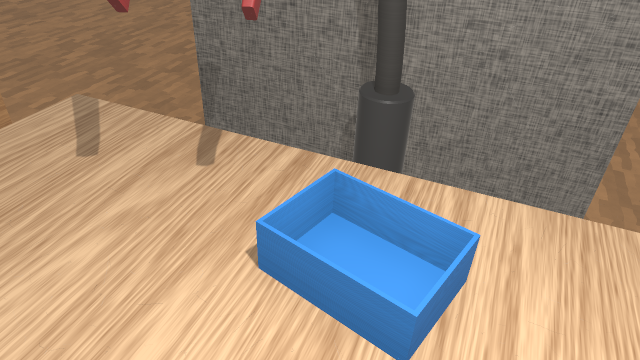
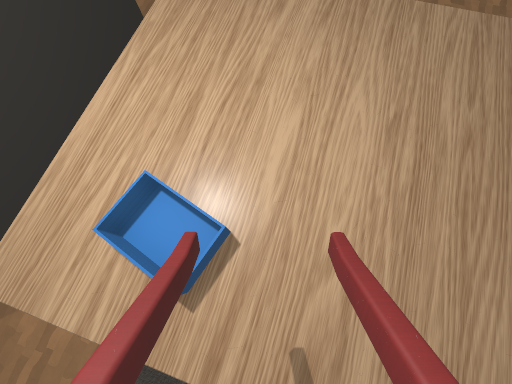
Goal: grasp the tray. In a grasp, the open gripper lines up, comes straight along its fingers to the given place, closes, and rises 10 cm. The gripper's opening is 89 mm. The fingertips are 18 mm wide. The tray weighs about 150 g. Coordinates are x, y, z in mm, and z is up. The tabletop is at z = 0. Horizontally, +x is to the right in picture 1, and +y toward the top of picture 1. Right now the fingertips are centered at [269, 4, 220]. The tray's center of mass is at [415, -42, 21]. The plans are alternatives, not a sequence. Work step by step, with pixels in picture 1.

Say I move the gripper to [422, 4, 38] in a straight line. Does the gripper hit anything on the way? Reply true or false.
Path of the gripper's tip: [182, 9] to [368, 211]
Height above the table: 220 mm to 38 mm
After 208 mm, a finger hits the tray at [303, 189].
Answer: true

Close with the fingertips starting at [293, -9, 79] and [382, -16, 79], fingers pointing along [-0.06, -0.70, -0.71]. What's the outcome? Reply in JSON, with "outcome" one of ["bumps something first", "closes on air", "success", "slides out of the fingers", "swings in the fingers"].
Open fingertips: [228, 180] and [329, 188]
Their height above the table: 79 mm
Way in: clear.
Between the pads: nothing. They close 24 mm short of it.
Answer: {"outcome": "closes on air"}

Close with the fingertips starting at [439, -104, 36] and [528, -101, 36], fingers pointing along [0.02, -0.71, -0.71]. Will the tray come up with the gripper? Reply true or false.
Open fingertips: [402, 301] and [515, 301]
Their height above the table: 36 mm
Way in: clear.
The fingers overlap it by 37 mm from their tips.
Width at the pads: 31 mm
Once gripped, the pads press on it head-on.
Weight: about 150 g
Center of mass: [363, 258]
The pads can hold that.
Answer: true

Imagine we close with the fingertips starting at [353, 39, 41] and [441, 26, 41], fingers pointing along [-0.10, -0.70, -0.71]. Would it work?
Open fingertips: [298, 186] and [386, 196]
Their height above the table: 41 mm
Way in: clear.
The fingers overlap it by 22 mm from their tips.
They meet a corner or a slope.
That's too steep for friction to hold.
Answer: No

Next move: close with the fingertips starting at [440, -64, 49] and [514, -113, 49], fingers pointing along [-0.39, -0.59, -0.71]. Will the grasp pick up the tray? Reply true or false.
Open fingertips: [398, 253] and [507, 302]
Their height above the table: 49 mm
Way in: clear.
The fingers overlap it by 19 mm from their tips.
Width at the pads: 5 mm
Once gripped, the pads press on it head-on.
Weight: about 150 g
Center of mass: [363, 258]
The pads can hold that.
Answer: true

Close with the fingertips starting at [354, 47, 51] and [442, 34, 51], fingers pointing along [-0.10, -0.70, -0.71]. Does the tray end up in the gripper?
Open fingertips: [299, 173] and [387, 183]
Their height above the table: 51 mm
Way in: clear.
The fingers overlap it by 8 mm from their tips.
They meet a corner or a slope.
That's too steep for friction to hold.
Answer: No.

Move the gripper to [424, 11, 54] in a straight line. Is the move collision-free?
Path of the gripper's tip: [182, 9] to [372, 194]
Height above the table: 220 mm to 54 mm
After 216 mm, a finger hits the tray at [311, 184].
Answer: No

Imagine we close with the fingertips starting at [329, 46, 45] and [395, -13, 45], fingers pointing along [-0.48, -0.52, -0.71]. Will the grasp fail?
Open fingertips: [275, 178] and [341, 217]
Their height above the table: 45 mm
Way in: clear.
The fingers overlap it by 26 mm from their tips.
Width at the pads: 5 mm
Once gripped, the pads press on it head-on.
Weight: about 150 g
Center of mass: [363, 258]
The pads can hold that.
Answer: No
